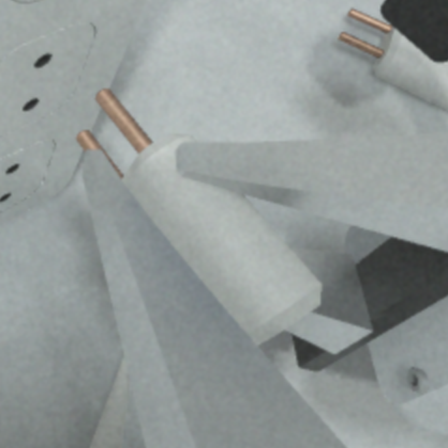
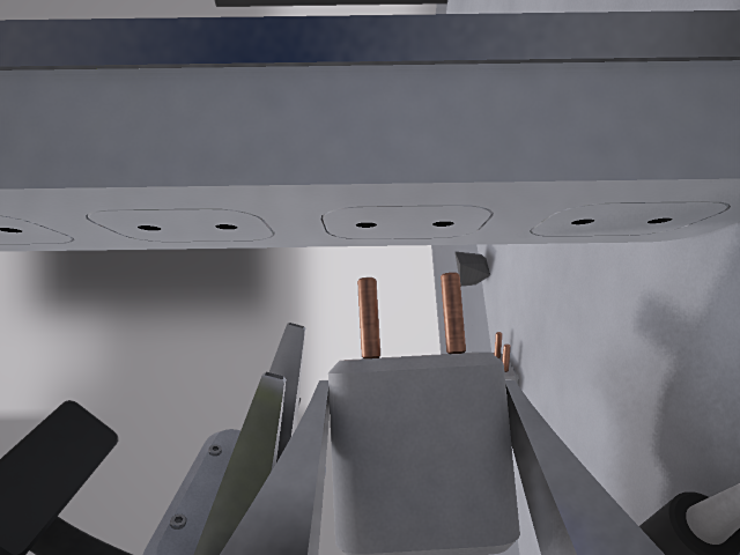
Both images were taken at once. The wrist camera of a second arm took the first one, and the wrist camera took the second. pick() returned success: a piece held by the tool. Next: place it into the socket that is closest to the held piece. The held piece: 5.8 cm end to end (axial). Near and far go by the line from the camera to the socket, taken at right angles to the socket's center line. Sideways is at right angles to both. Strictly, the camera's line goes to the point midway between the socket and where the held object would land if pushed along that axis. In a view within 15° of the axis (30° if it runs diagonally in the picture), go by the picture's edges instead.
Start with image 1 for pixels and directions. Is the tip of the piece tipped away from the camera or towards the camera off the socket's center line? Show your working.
If it were straight, the piece would be seen about 69° from end-on
It's seen about 72° from end-on
Its rear end leans 72 - 69 = 3° away from the camera, so its tip points towards the camera
Answer: towards

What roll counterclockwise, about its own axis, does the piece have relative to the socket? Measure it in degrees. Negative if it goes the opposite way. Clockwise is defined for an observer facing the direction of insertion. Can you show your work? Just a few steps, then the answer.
Across its tip, its midline runs from (84,117) to (97,111)
Matched to the socket, that would run from (84,117) to (97,111)
So it's rolled about 0°
Answer: 0

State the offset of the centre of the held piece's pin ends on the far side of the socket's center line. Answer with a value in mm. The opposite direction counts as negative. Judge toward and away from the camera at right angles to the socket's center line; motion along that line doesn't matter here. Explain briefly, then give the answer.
Image 1: tip at (91,114), socket at (36,83)
Image 2: tip at (408,275), socket at (404,224)
Let g be the gap along the axis, d the offset away from image 1's camera, and s the offset to the right in image 1
s ≈ 6.1 mm
In image 1 it looks 14.0 mm out along the axis: 0.9 g + 0.43 d - 0.01 s = 14.0
In image 2 it looks 0.5 mm across the axis (right is positive): 0.89 d - 0.45 s = 0.5
Solving: g = 13.9 mm, d = 3.6 mm
Answer: 3.6
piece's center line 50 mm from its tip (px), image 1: (236,302)
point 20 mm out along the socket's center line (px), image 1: (82,144)
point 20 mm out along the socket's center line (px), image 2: (406,305)
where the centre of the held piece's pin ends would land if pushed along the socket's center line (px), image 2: (406,216)
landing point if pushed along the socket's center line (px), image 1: (59,74)
